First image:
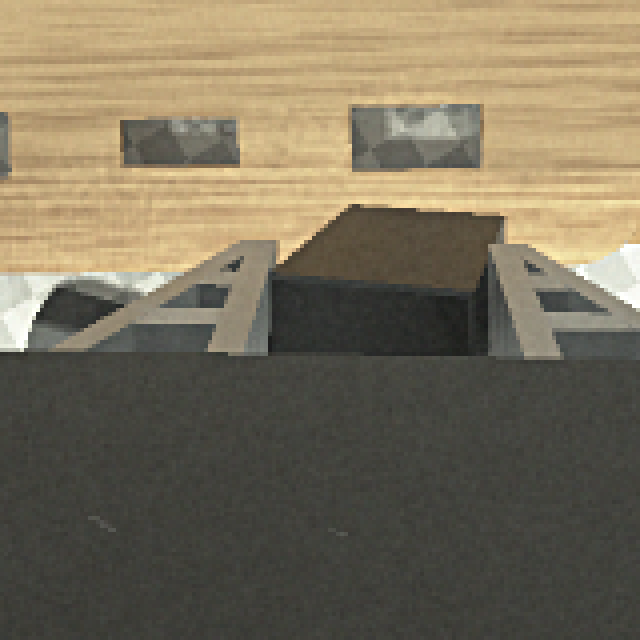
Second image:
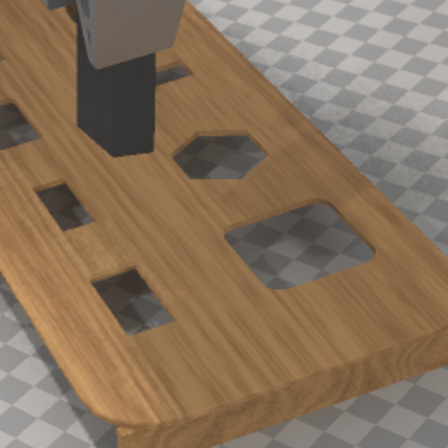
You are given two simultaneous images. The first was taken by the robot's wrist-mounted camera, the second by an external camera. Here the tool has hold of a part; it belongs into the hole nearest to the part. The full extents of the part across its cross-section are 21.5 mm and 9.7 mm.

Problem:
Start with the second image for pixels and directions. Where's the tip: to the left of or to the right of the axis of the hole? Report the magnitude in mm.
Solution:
Left, 0.3 mm

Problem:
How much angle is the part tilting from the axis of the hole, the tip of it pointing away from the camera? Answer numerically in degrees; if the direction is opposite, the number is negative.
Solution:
-14.5

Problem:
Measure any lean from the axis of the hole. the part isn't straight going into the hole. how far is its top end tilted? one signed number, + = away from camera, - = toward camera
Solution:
+14.5°

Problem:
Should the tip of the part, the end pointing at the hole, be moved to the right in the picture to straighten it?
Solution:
Yes
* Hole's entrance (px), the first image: (416, 139)
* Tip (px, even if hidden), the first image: (427, 245)
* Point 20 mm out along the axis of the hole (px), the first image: (420, 179)
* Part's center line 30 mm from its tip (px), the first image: (383, 311)
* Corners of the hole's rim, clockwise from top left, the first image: (349, 107), (480, 105), (482, 171), (351, 173)
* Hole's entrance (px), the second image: (131, 297)
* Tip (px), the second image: (114, 140)
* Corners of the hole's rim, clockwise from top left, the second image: (88, 278), (134, 263), (175, 318), (128, 334)
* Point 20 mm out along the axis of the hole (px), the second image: (124, 229)
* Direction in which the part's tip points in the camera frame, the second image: [0.04, 0.90, 0.43]
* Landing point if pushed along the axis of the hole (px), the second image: (130, 298)
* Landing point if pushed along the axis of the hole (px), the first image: (416, 141)

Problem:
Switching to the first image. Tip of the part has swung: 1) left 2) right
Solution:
2

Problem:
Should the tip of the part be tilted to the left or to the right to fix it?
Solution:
The tip should be tilted to the left.
